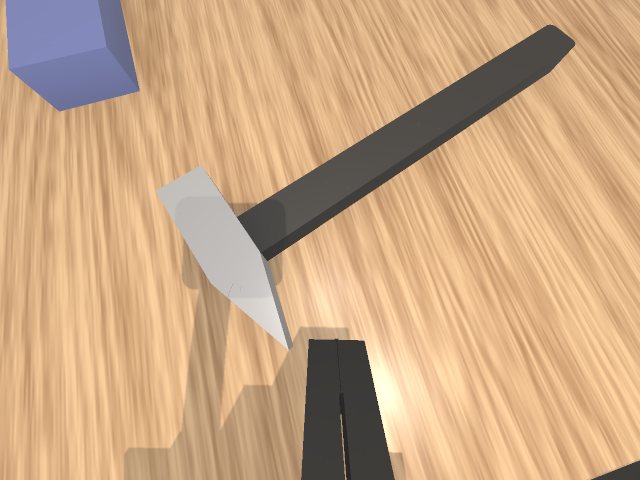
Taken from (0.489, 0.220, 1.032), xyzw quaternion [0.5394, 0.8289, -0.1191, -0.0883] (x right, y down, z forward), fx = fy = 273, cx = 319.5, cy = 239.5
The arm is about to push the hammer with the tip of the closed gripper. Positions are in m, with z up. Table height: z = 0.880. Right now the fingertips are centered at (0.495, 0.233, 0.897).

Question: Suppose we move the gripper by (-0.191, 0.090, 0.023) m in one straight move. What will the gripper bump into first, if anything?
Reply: Nothing
